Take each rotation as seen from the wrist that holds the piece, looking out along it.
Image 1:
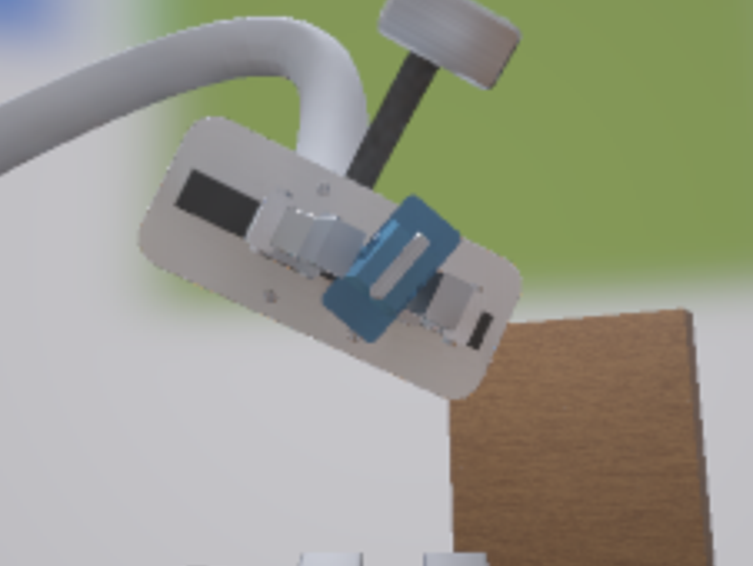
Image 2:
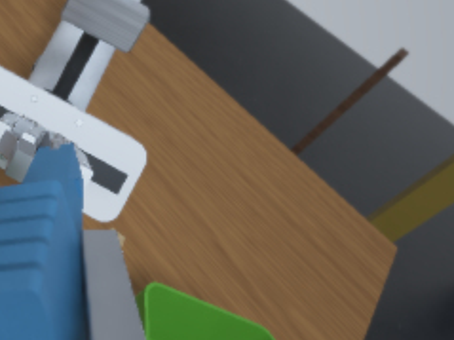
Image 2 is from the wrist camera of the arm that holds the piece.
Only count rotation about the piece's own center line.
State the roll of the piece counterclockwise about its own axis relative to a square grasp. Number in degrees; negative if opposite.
15

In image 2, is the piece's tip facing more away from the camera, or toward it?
Away
